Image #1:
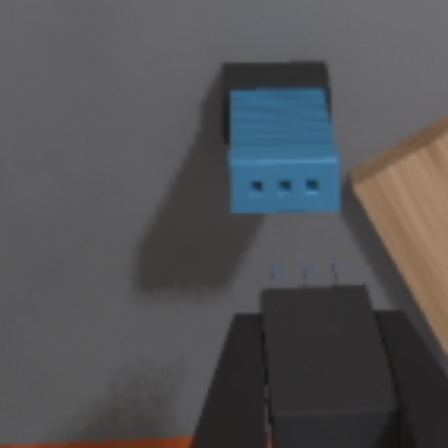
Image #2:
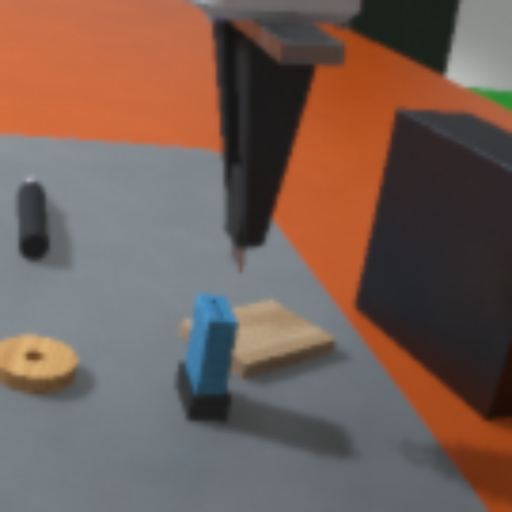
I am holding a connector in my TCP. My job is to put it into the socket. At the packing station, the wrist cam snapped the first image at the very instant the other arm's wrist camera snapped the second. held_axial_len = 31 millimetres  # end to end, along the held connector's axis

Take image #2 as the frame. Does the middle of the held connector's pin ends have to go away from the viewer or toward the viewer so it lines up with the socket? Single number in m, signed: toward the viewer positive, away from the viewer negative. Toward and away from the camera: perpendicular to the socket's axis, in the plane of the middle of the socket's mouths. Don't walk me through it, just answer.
0.0040

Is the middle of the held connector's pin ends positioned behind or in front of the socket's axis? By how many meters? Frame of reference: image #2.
behind, 0.0040 m

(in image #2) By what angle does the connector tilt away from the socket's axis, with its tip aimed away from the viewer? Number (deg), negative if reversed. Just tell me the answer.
-1
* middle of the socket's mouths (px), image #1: (284, 187)
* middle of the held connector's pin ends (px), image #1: (306, 266)
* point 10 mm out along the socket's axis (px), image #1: (287, 224)
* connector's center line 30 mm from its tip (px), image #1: (335, 430)
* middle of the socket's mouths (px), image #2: (217, 307)
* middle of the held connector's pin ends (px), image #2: (236, 265)
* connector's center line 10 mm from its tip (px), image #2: (239, 235)
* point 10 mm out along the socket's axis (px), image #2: (222, 279)
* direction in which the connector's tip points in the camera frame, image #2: [-0.09, 0.93, 0.34]
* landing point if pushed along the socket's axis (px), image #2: (229, 304)
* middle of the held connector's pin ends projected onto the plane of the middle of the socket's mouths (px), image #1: (300, 212)
